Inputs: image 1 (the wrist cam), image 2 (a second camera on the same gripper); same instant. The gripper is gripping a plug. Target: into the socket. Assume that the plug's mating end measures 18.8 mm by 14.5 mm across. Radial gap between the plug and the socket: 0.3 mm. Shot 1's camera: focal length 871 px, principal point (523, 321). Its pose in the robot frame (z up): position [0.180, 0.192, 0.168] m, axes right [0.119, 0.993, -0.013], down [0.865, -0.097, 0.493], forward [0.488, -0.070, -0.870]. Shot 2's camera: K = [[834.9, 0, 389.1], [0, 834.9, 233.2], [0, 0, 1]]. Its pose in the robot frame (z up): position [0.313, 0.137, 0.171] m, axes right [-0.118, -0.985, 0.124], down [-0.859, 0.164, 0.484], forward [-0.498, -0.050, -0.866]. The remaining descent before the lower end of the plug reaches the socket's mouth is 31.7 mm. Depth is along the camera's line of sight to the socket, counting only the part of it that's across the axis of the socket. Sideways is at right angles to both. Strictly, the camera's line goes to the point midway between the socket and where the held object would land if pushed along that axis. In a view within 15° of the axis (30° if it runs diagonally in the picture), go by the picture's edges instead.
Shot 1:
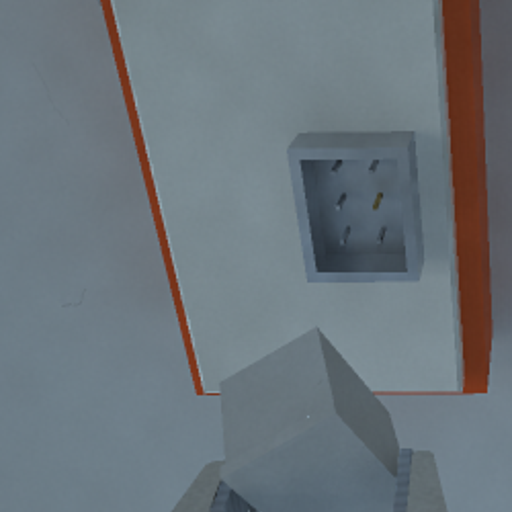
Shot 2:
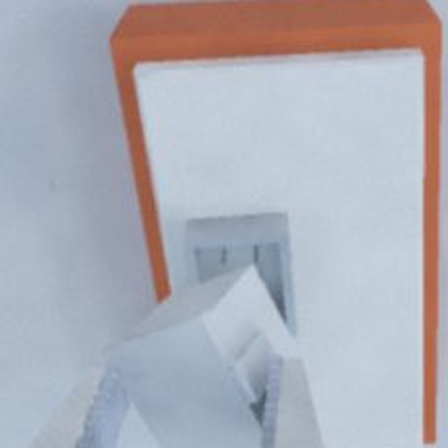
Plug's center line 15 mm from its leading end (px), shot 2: (199, 389)
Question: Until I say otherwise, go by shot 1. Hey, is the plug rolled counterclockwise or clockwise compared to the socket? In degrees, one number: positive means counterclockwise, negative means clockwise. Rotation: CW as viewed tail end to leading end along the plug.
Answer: 24
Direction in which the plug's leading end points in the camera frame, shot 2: [0.20, -0.36, 0.91]
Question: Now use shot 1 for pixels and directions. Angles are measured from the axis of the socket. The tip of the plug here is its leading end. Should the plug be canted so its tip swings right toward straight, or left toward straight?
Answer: Right
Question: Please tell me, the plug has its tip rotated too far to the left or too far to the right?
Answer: Too far to the left.
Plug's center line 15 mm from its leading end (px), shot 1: (323, 475)
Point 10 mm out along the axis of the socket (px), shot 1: (343, 243)
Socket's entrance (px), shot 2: (242, 290)
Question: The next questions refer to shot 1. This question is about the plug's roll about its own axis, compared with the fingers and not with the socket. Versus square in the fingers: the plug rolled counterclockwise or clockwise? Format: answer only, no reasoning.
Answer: Counterclockwise
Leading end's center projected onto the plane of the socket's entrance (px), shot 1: (351, 288)
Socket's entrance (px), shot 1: (355, 217)
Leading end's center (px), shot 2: (241, 334)
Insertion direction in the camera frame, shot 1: [0.01, -0.49, 0.87]
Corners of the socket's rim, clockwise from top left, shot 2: (194, 248), (278, 242), (287, 330), (207, 336)
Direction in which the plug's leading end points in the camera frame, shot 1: [-0.31, -0.58, 0.76]
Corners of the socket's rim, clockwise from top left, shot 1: (299, 160), (397, 159), (407, 272), (316, 272)
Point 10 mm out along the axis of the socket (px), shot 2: (240, 321)
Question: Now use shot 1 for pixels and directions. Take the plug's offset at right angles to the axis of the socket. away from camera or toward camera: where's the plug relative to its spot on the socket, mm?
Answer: away from camera, 12.3 mm
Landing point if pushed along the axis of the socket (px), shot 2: (246, 229)
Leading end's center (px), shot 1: (308, 396)
